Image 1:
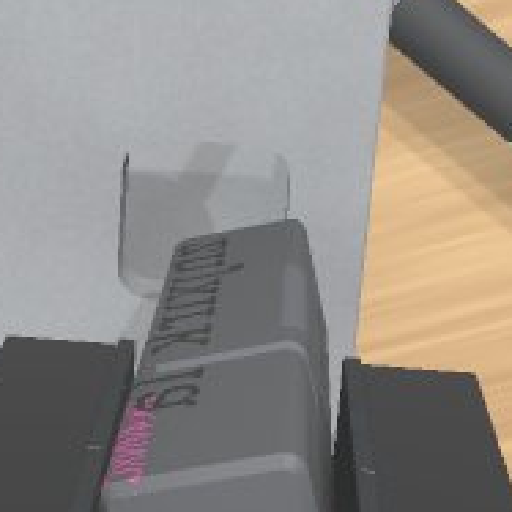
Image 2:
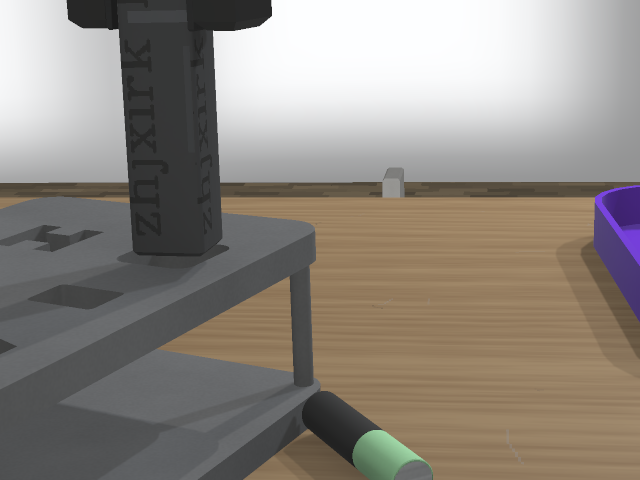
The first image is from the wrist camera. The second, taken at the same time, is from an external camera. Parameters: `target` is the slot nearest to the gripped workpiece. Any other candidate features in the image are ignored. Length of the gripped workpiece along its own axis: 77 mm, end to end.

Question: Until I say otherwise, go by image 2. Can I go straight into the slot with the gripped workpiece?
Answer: Not yet. Swing the gripped workpiece's back end 2 degrees toward the viewer, pivoting on its tip. Turn it 16 degrees clockwise, as seen from its back end. Move the gripped workpiece 9.3 mm away from the viewer. Then guide it straight in.
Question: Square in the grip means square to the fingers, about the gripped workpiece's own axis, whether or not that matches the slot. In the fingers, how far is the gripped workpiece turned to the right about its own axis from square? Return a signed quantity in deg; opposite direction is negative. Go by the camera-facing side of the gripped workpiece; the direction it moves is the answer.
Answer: +16
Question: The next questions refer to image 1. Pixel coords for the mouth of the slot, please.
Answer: [202, 224]
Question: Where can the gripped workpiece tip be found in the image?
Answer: [250, 290]
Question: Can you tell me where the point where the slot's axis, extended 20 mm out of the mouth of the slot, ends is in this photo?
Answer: [193, 272]
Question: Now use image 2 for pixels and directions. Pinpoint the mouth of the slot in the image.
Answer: [173, 253]
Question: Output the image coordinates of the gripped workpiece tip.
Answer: [178, 248]
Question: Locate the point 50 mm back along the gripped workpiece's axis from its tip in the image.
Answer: [165, 14]
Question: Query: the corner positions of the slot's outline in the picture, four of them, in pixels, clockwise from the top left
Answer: [109, 260], [162, 237], [235, 246], [185, 270]
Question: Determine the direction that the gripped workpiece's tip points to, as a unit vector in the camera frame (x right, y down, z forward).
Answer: [0.03, 0.97, 0.23]
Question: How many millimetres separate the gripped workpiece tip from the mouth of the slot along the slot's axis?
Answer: 3.6 mm
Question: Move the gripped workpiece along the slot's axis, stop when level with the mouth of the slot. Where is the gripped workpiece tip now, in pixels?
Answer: [179, 264]
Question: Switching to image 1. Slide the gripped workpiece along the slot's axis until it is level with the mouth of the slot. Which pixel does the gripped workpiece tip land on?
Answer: [251, 281]
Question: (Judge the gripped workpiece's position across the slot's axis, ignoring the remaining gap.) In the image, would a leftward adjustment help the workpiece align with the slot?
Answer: Yes
